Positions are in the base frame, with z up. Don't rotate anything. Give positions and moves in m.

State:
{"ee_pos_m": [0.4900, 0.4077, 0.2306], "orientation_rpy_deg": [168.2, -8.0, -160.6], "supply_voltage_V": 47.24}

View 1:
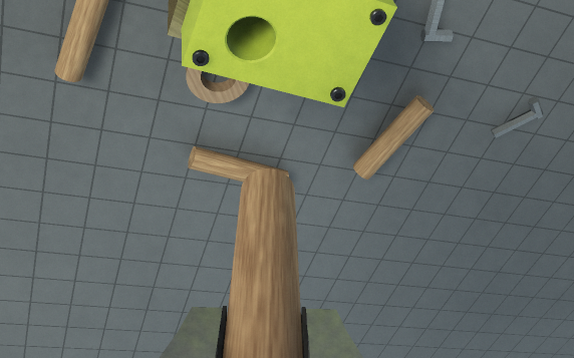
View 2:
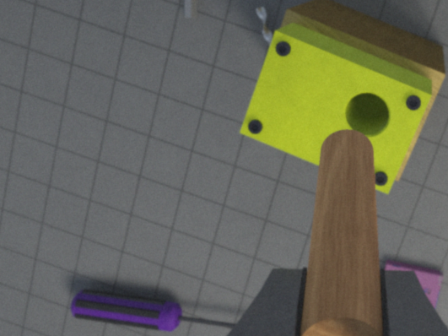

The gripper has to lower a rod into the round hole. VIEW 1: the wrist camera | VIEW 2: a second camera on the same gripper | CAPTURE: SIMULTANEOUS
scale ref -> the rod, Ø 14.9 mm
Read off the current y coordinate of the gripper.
0.4077
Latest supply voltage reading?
47.24 V
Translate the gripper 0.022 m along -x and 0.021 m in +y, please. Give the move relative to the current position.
[-0.0220, 0.0210, 0.0000]
